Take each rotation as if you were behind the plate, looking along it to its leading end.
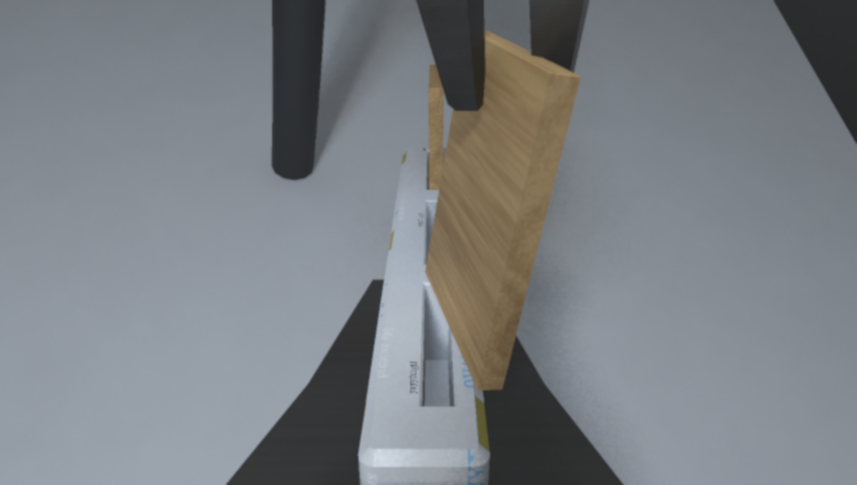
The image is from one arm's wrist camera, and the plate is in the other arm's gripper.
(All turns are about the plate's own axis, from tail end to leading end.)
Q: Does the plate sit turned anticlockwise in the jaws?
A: Yes
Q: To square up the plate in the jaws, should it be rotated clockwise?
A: Yes
